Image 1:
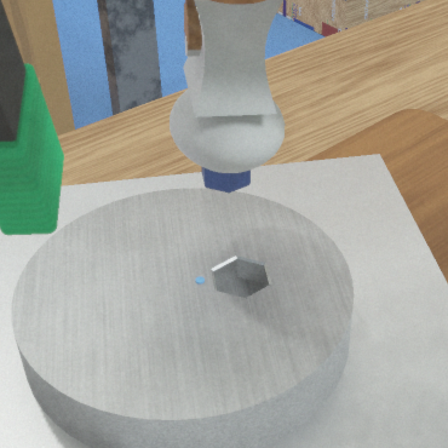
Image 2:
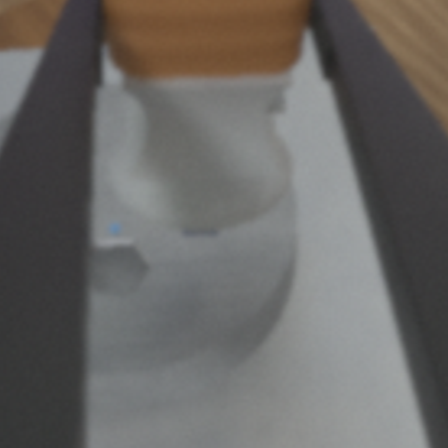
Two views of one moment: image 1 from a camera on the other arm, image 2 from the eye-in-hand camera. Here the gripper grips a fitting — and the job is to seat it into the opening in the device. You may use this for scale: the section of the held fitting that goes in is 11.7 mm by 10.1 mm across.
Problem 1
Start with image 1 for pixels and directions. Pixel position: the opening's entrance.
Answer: [240, 276]
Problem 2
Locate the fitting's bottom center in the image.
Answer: [225, 180]
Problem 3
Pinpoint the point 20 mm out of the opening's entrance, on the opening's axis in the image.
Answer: [238, 201]
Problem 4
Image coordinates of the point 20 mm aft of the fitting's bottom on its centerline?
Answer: [227, 96]
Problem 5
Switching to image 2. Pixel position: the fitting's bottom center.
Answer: [199, 213]
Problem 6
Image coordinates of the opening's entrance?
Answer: [114, 266]
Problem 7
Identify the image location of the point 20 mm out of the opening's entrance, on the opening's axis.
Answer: [102, 201]
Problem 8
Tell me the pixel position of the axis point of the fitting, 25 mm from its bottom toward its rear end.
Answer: [202, 126]
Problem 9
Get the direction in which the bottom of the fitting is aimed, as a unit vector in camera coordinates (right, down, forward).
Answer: [-0.03, 0.73, 0.68]
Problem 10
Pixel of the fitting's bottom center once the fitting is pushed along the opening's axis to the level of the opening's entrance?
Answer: [202, 258]
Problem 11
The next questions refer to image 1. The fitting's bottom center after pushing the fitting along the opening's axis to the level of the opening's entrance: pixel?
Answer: [227, 230]
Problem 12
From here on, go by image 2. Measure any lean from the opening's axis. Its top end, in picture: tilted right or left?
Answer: right
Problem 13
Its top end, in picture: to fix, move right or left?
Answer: left
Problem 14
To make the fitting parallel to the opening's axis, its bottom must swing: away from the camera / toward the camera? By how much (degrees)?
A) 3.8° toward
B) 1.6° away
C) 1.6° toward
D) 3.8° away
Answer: A
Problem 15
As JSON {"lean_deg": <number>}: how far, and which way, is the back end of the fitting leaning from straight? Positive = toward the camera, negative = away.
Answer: {"lean_deg": 3.8}
